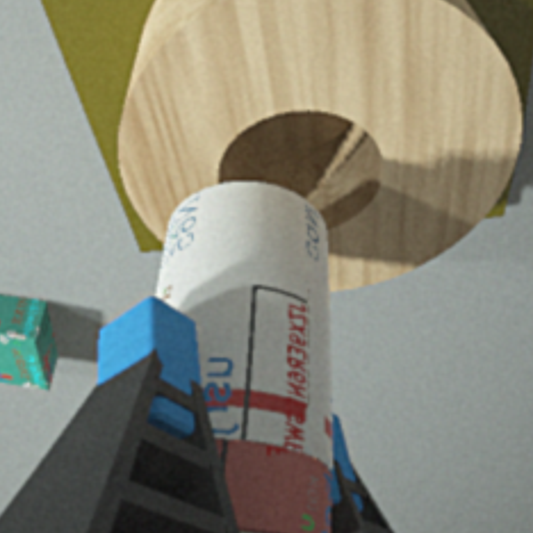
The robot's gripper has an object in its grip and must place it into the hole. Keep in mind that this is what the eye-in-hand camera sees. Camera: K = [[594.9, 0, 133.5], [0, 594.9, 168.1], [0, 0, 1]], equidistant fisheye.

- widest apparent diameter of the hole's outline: 167 px
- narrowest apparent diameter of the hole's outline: 123 px
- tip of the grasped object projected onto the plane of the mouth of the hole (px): [247, 194]
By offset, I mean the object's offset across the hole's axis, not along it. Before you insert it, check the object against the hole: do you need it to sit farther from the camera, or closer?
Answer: Closer
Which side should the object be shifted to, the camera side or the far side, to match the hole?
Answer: The camera side, 3 mm.
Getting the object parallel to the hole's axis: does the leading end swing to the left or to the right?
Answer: left
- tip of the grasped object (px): [247, 237]
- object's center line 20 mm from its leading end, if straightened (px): [245, 343]
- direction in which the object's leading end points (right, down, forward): [0.17, -0.68, 0.72]
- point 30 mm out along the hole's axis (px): [312, 329]
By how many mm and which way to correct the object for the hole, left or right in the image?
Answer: 9 mm right
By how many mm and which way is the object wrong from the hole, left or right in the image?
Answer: 9 mm left
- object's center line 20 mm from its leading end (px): [240, 343]
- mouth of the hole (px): [301, 178]
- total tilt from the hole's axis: 2°
